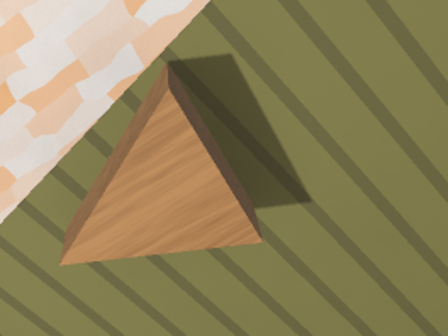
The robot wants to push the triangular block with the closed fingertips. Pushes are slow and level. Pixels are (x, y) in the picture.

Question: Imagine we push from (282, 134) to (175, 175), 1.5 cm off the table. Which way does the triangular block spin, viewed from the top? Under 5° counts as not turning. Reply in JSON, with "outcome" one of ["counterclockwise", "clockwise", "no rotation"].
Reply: {"outcome": "no rotation"}
